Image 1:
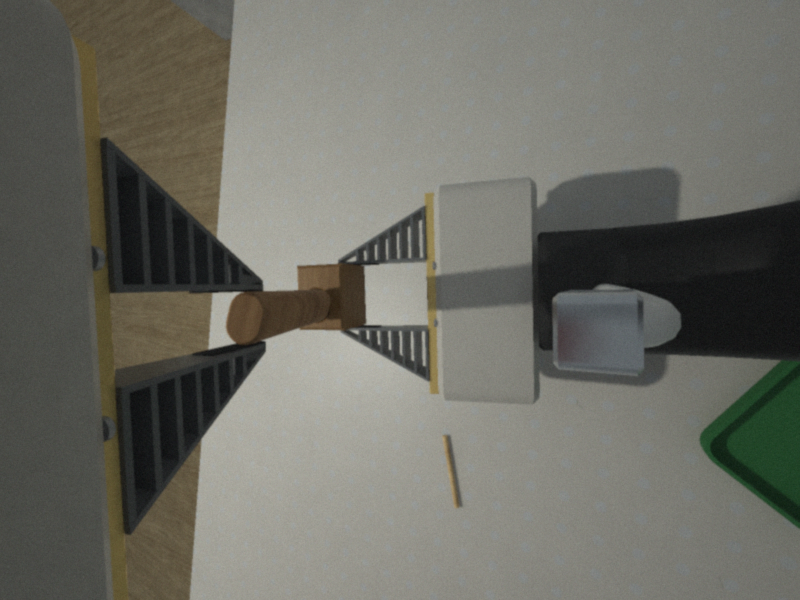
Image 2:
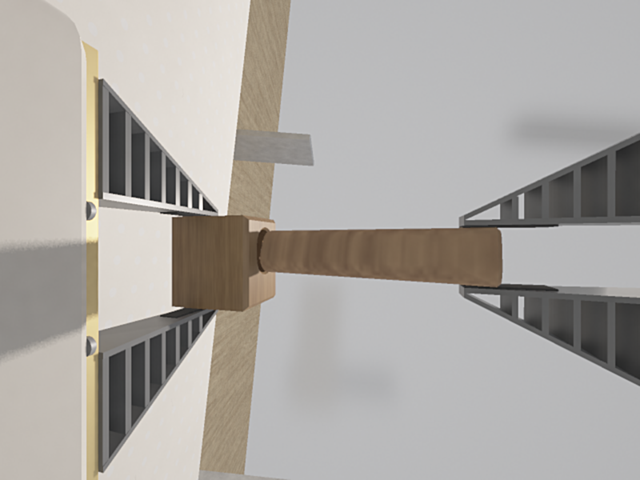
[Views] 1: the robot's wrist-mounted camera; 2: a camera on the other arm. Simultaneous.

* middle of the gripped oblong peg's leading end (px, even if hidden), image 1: (318, 305)
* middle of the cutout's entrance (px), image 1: (317, 305)
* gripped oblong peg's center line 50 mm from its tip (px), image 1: (287, 311)
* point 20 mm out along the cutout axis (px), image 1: (299, 307)
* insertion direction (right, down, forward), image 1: [0.27, -0.04, 0.96]
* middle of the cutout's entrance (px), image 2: (265, 250)
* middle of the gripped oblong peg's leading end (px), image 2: (268, 251)
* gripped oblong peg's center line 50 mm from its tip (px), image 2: (375, 253)
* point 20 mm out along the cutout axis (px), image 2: (305, 251)
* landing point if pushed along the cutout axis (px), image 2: (262, 251)
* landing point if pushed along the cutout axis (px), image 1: (321, 305)

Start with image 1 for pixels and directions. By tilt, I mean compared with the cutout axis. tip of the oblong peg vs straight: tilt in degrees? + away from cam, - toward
+12°

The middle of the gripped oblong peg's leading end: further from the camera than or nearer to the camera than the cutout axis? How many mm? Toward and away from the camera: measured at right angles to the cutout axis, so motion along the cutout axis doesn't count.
nearer, 2.6 mm

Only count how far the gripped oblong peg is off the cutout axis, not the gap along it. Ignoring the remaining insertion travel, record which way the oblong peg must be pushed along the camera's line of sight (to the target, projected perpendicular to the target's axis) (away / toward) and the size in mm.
Away, 2.6 mm

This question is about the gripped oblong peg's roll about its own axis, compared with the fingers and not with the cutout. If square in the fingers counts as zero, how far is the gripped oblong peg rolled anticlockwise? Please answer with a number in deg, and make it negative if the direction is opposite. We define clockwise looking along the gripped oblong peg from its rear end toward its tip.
-16

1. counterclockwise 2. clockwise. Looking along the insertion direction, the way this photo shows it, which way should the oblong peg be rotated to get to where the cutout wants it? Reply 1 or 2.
1

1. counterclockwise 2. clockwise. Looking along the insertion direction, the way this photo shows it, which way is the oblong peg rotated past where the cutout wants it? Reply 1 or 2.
2
